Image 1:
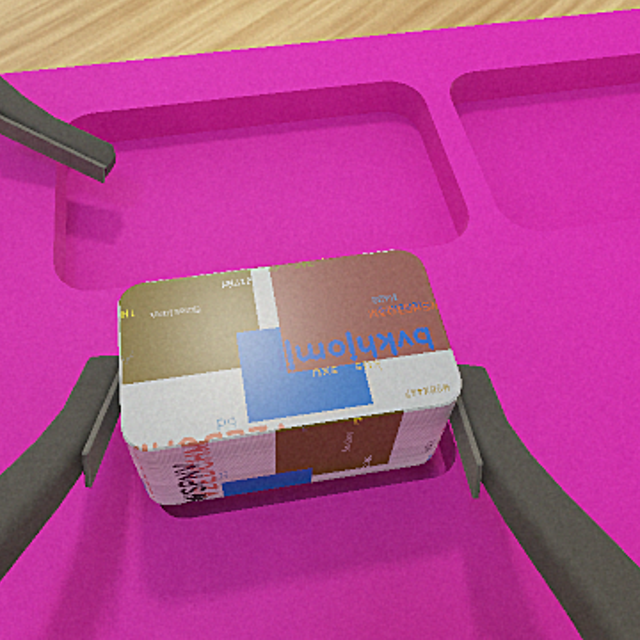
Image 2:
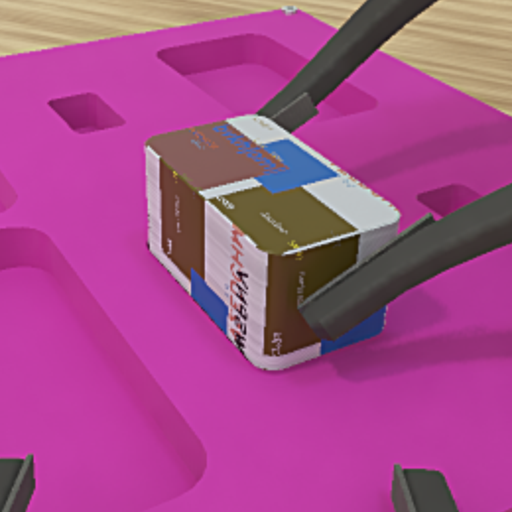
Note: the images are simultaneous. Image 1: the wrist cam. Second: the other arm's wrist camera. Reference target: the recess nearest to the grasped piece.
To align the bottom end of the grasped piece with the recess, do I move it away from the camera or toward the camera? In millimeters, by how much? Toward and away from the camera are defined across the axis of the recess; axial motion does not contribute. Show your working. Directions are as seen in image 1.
Image 1: leading end at [283, 406], recess at [298, 413]
Image 2: leading end at [259, 284], recess at [258, 279]
Let g be the gap along the axis, d the offset away from image 1's camera, and s the offset to the right in image 1
s ≈ -3.1 mm
In image 1 it looks 1.2 mm out along the axis: 0.4 g + 0.92 d + 0.02 s = 1.2
In image 2 it looks -1.1 mm out along the axis: 0.83 g - 0.21 d + 0.52 s = -1.1
Solving: g = 0.9 mm, d = 1.0 mm
=> toward, 1.0 mm
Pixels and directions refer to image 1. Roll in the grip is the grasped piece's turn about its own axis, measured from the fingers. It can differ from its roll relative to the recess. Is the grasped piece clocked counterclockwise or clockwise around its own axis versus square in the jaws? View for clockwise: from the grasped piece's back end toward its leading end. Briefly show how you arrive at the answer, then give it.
Across its leading end, its midline runs from [142, 428] to [419, 386]
Square in the fingers, that would run from [143, 402] to [424, 410]
So it's rolled about 11° counterclockwise
=> counterclockwise
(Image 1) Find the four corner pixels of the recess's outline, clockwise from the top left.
[148, 359], [417, 321], [463, 472], [157, 523]
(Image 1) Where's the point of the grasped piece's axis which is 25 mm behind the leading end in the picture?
[284, 347]
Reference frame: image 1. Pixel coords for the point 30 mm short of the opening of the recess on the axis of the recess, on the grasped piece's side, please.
[301, 340]
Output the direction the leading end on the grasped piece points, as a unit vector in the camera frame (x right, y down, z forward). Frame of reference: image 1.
[-0.01, 0.61, 0.79]
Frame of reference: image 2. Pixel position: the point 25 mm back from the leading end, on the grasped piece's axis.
[263, 185]
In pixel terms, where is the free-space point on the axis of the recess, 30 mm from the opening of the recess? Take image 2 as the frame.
[263, 160]
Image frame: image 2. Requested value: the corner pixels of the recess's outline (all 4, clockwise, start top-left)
[138, 238], [256, 206], [396, 326], [260, 375]
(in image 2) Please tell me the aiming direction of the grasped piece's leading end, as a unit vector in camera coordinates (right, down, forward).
[-0.01, 0.82, 0.57]
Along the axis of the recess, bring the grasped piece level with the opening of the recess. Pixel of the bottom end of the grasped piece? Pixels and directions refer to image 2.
[259, 287]
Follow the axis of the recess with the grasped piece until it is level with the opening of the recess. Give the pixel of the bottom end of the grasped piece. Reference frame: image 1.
[283, 408]
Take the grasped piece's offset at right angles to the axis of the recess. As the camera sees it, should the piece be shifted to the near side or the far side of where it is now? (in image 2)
the far side
